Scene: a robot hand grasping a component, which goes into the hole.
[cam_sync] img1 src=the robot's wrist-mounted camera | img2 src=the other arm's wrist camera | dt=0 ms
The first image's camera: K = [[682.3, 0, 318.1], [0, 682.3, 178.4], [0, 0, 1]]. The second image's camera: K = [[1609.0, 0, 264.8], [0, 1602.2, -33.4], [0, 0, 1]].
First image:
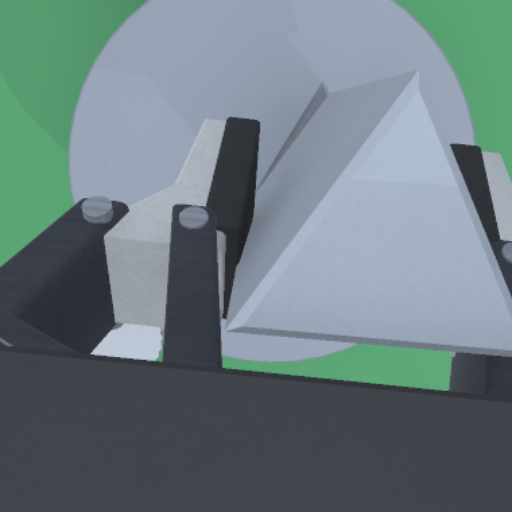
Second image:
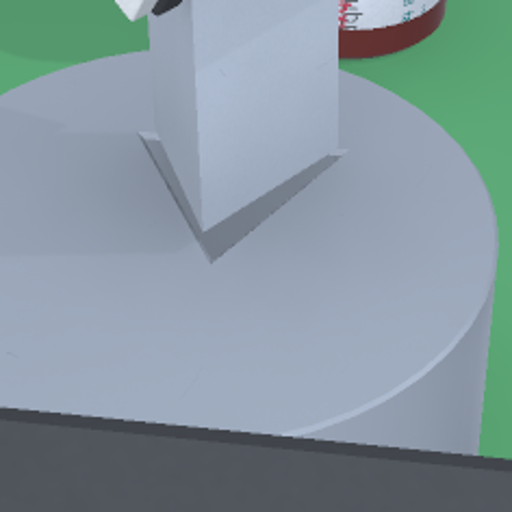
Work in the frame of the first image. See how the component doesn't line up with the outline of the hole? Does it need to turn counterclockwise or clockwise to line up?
counterclockwise

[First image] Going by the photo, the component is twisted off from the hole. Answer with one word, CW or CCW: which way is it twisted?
CW

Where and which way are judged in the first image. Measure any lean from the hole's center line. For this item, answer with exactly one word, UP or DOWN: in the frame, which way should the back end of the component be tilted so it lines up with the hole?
DOWN

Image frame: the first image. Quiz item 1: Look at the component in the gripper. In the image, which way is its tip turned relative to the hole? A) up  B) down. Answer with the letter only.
B

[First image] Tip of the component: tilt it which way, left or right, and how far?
3° to the right

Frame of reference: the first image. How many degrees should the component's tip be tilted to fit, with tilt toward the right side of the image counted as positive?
3°

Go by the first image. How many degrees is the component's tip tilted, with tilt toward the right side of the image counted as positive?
-3°
